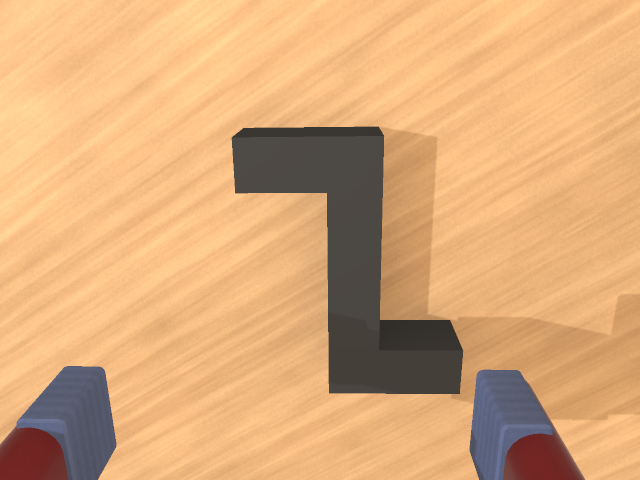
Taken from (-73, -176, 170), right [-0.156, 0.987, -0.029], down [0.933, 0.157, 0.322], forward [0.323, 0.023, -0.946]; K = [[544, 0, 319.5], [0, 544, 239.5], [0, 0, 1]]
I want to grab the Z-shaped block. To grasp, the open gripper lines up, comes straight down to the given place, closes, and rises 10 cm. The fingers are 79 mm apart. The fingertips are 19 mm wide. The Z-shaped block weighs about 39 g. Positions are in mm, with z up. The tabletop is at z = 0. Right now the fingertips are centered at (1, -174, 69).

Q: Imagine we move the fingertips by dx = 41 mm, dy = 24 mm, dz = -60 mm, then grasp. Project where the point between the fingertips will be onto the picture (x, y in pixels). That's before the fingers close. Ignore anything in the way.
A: (354, 411)

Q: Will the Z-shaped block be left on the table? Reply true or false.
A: true
